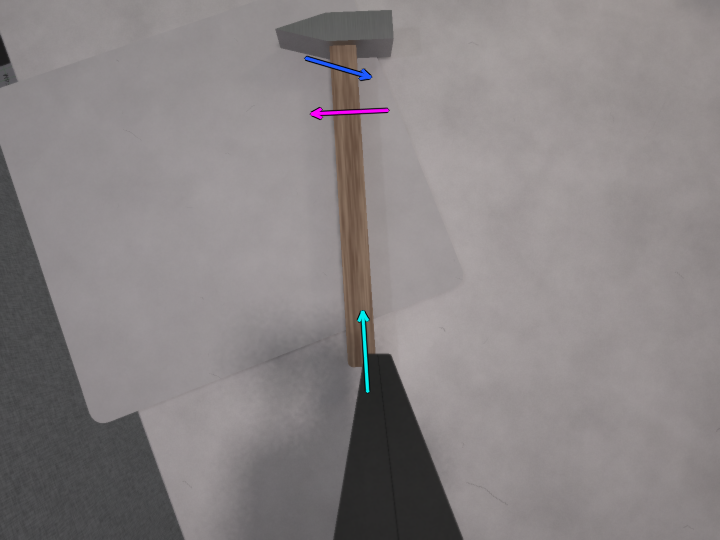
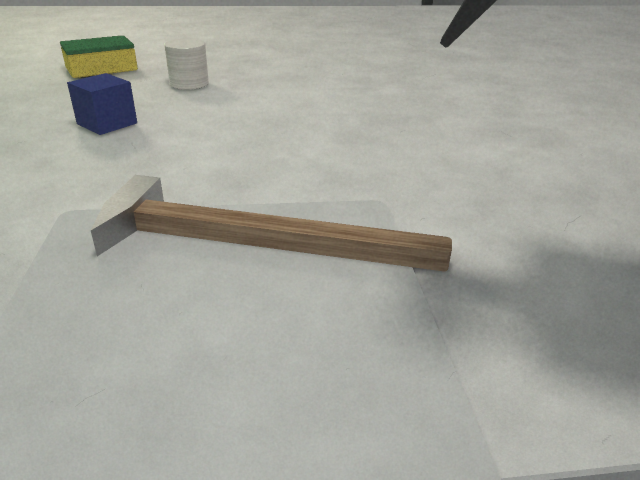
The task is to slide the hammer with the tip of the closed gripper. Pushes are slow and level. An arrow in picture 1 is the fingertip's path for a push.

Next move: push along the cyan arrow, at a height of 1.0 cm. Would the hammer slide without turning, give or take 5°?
Yes.
